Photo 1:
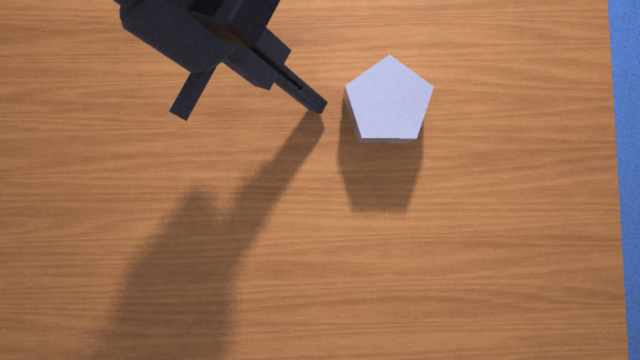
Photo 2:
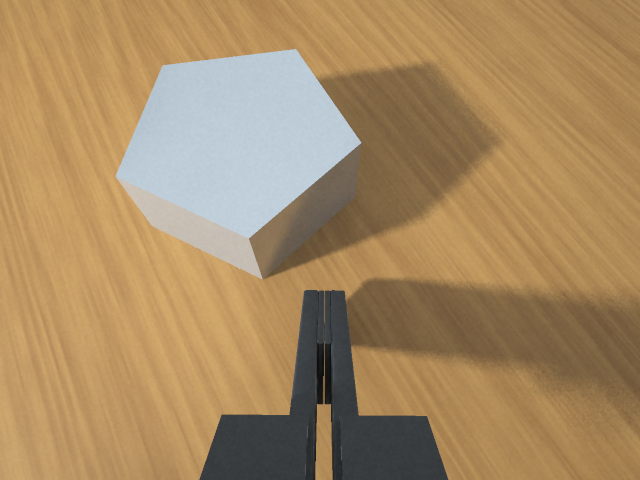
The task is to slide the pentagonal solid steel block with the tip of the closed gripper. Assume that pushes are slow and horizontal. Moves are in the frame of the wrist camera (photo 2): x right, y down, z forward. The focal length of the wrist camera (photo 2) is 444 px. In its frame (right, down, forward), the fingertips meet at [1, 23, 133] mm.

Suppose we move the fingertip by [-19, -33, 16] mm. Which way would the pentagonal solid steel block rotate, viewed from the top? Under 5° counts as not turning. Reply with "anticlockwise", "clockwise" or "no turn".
no turn

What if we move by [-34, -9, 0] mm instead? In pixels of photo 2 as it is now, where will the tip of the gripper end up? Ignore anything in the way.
[210, 286]

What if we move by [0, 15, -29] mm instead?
[325, 400]

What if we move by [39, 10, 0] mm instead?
[455, 347]
